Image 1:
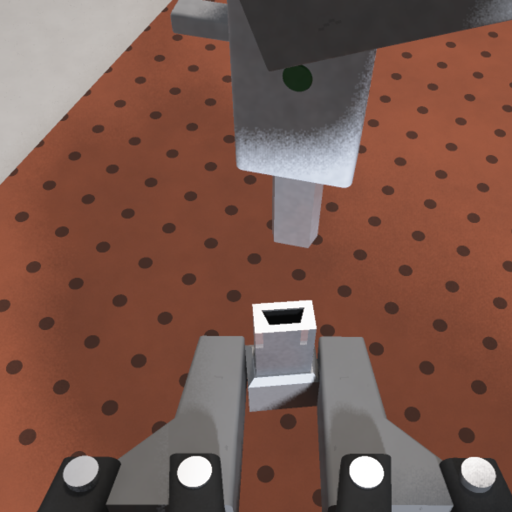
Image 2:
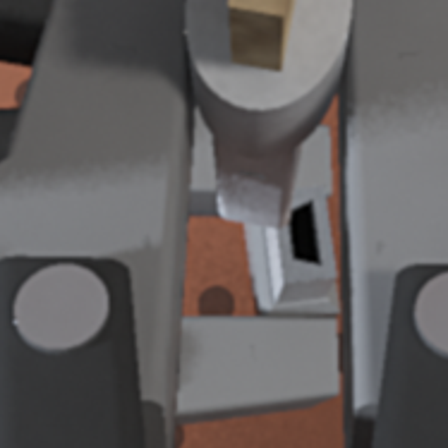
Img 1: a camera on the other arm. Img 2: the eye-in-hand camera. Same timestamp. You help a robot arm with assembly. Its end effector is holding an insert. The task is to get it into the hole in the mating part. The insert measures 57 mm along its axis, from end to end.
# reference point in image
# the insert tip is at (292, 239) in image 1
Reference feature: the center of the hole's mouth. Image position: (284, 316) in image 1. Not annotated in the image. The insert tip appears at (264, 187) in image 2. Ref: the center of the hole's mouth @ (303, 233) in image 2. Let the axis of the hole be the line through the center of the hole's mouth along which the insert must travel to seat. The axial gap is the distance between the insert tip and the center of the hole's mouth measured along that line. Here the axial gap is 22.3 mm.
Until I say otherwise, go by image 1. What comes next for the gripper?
Swing the insert's tail end 3° to the far side, pivoting on its tip. Turn it 18° counterclockwise, as seen from its tail end. Move the insert 0.7 mm left and 5.1 mm to the far side. Then guide it straight in.
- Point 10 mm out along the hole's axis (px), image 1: (285, 273)
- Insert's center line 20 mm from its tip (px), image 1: (302, 81)
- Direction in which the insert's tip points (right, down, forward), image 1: [-0.04, 0.54, 0.84]
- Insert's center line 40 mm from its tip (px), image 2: (268, 43)
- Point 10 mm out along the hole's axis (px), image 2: (312, 212)
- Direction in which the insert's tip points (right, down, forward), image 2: [-0.03, 0.41, 0.91]
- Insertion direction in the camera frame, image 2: [-0.08, 0.41, 0.91]
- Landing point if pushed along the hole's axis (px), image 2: (252, 239)
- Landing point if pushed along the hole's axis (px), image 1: (287, 345)

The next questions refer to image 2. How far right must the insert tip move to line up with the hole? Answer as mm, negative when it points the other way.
5.1

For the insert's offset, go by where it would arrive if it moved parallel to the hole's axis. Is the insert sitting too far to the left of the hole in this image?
Yes
